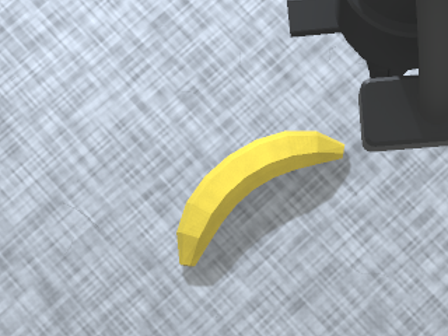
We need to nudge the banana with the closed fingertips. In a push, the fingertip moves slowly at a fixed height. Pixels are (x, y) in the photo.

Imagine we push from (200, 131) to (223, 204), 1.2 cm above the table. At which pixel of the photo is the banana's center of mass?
(246, 180)

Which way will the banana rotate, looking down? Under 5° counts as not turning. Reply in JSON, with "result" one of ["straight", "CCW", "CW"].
{"result": "CCW"}
